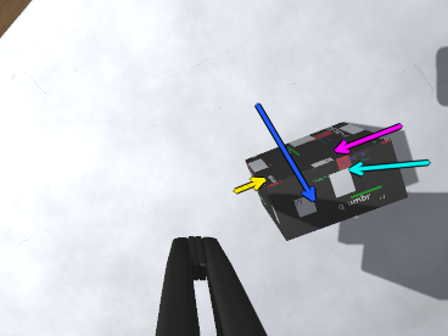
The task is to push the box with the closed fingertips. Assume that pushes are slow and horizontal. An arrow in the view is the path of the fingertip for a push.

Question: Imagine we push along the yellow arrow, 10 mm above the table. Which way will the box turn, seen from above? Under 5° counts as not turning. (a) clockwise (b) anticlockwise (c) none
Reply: c
